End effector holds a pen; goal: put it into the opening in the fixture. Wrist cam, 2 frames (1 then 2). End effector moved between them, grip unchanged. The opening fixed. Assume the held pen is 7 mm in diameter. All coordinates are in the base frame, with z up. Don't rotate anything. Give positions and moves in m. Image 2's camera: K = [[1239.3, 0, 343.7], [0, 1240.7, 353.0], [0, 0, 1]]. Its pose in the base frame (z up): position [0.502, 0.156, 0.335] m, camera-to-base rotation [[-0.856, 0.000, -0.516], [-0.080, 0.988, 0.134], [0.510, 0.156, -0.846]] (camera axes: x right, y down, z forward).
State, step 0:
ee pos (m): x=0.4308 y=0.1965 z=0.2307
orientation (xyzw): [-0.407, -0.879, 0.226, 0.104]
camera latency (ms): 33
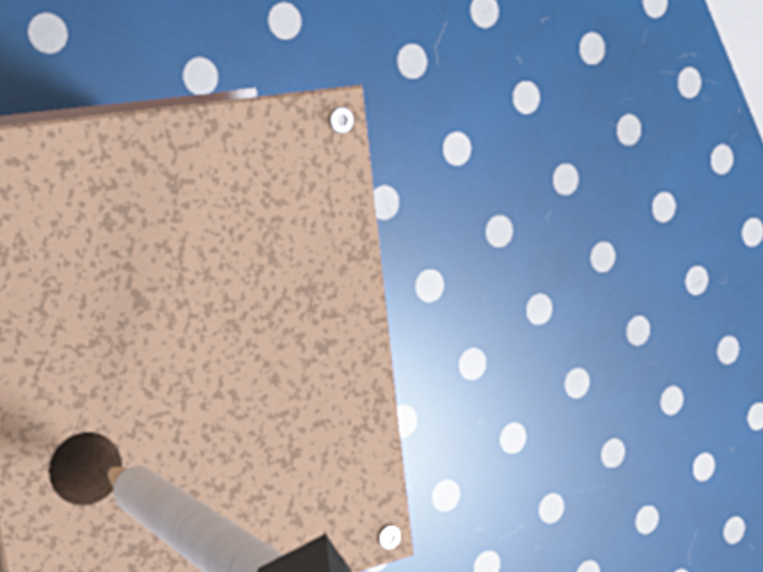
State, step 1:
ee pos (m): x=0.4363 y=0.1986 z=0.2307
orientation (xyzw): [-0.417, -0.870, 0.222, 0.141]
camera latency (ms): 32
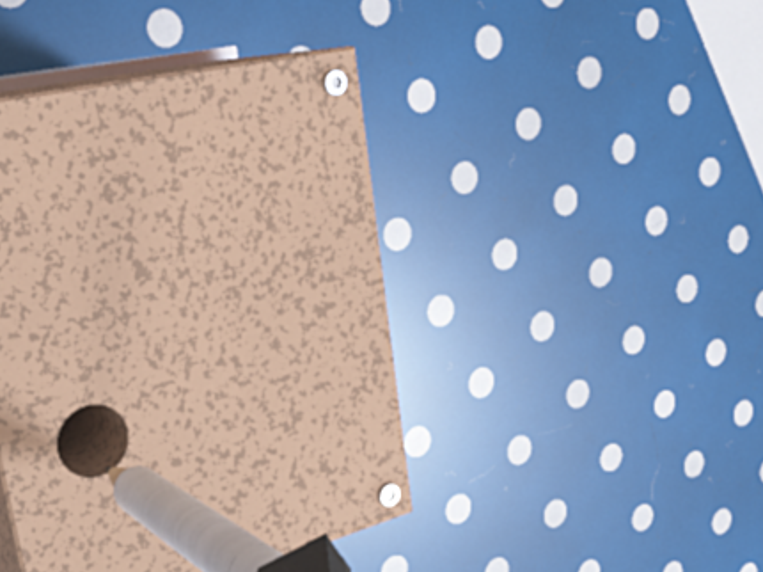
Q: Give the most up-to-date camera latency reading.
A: 32 ms
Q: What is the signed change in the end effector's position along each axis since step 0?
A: x=0.0055 y=0.0021 z=0.0000
